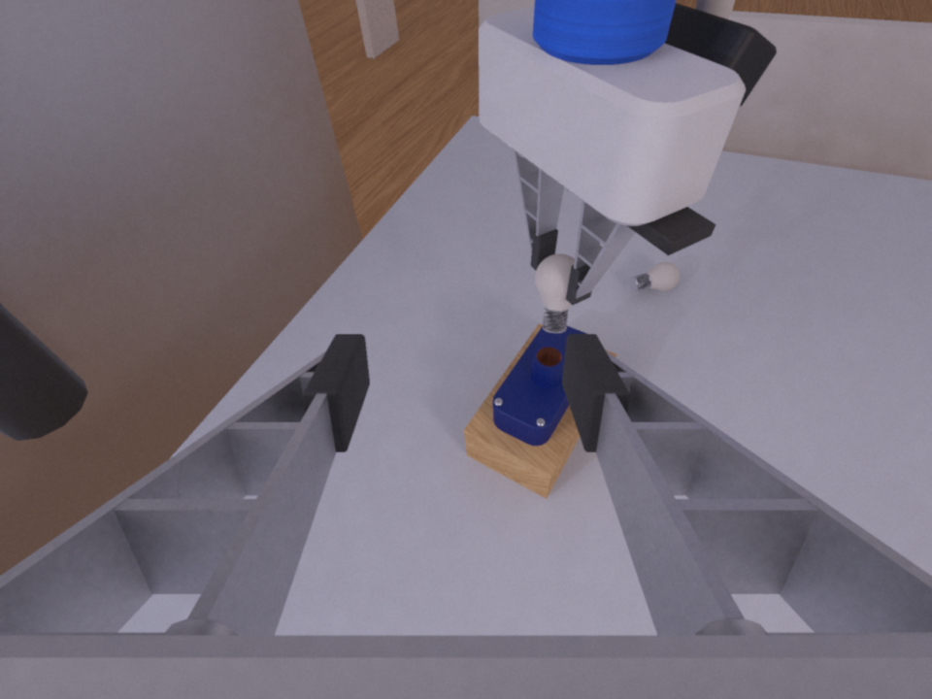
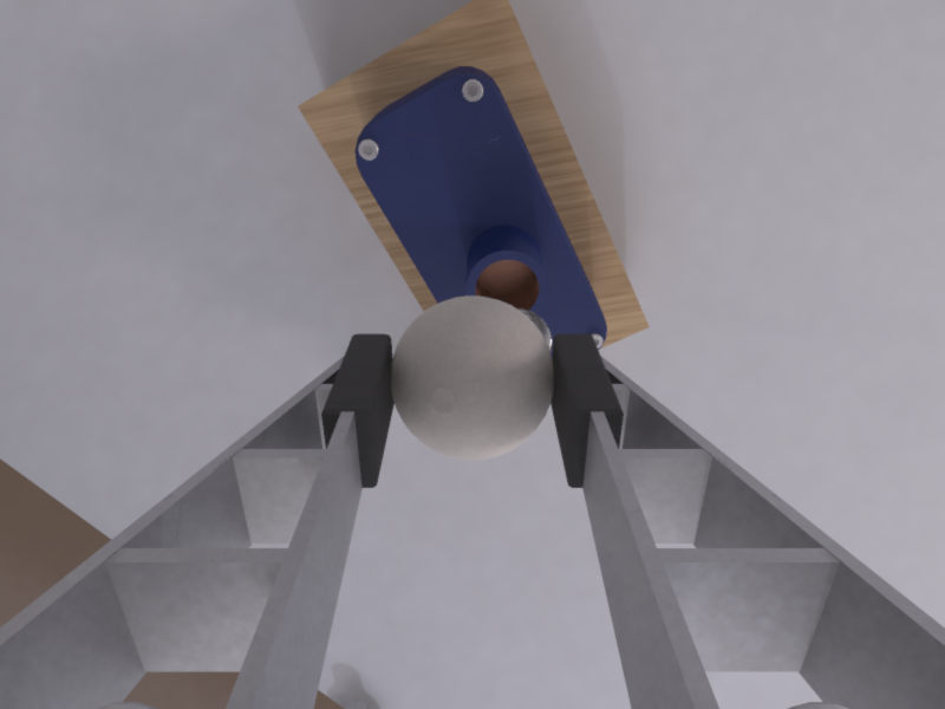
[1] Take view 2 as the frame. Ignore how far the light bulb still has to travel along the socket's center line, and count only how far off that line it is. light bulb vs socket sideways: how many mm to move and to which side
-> 1 mm, left

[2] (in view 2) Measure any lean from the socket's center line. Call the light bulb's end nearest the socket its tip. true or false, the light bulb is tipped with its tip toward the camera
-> false

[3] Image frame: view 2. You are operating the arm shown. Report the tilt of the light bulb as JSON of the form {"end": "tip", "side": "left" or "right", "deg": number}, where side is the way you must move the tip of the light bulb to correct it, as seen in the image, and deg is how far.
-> {"end": "tip", "side": "left", "deg": 16}
